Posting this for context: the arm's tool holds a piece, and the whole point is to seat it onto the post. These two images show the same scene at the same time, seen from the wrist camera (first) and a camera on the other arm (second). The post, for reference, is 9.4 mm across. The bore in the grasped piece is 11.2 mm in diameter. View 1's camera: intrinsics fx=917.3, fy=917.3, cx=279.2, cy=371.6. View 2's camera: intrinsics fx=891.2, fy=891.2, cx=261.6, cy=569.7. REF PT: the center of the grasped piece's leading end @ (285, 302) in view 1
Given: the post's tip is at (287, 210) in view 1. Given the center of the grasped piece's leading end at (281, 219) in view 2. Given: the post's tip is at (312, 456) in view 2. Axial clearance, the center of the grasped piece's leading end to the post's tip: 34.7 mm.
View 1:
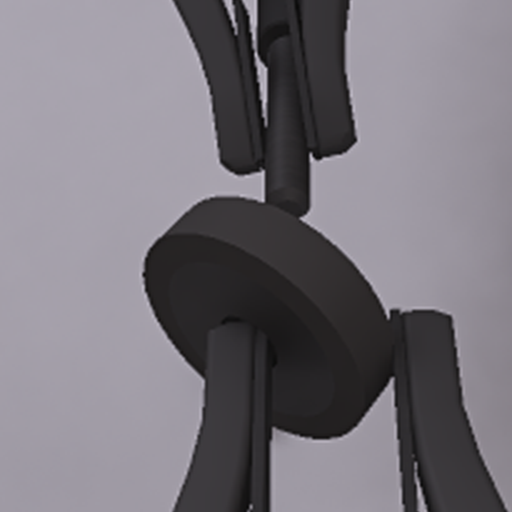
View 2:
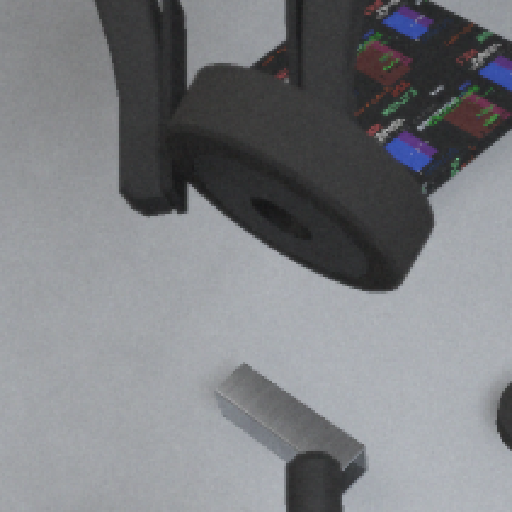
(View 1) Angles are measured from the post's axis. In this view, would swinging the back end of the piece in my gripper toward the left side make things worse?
Yes

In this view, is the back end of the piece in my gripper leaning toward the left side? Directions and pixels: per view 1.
Yes

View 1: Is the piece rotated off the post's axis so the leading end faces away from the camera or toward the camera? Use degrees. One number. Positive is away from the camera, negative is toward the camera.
0

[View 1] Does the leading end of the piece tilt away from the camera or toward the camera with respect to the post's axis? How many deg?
0°

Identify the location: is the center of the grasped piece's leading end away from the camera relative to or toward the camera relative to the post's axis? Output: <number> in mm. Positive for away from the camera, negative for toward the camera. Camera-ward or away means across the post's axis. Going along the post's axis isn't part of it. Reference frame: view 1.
-14

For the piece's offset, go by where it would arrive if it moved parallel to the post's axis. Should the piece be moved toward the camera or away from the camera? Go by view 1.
away from the camera
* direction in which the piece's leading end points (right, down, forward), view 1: [0.57, -0.67, 0.48]
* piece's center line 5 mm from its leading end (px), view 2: (297, 190)
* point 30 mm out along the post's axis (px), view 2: (307, 285)
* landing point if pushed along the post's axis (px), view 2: (286, 433)
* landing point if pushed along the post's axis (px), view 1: (286, 157)
